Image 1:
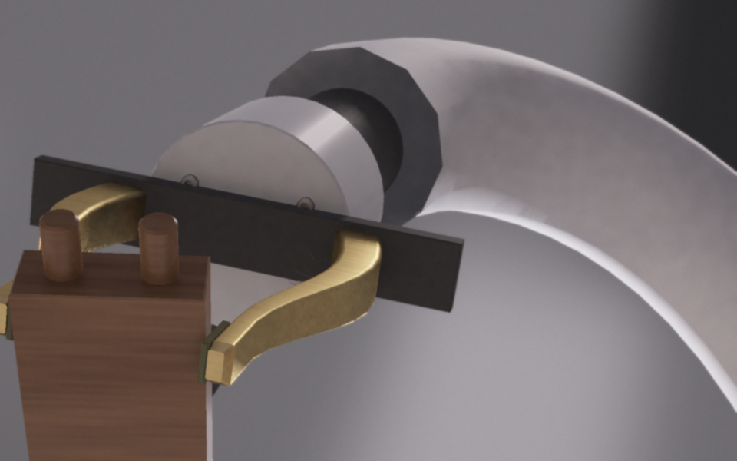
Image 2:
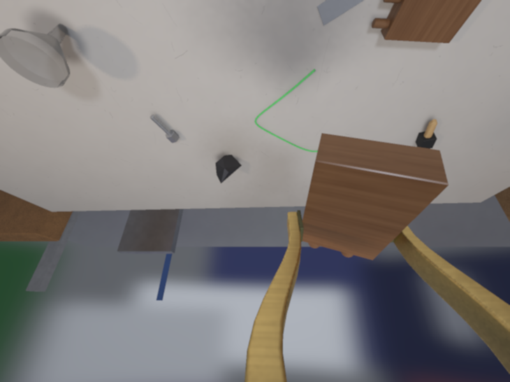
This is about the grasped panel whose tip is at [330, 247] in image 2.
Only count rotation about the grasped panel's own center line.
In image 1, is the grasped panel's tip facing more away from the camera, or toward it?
toward
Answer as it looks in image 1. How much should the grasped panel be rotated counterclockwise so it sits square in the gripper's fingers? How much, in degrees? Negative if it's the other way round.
-16
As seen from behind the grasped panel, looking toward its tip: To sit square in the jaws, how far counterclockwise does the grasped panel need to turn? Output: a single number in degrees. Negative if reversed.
16
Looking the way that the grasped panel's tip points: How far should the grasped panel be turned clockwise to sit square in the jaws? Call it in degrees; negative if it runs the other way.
-16
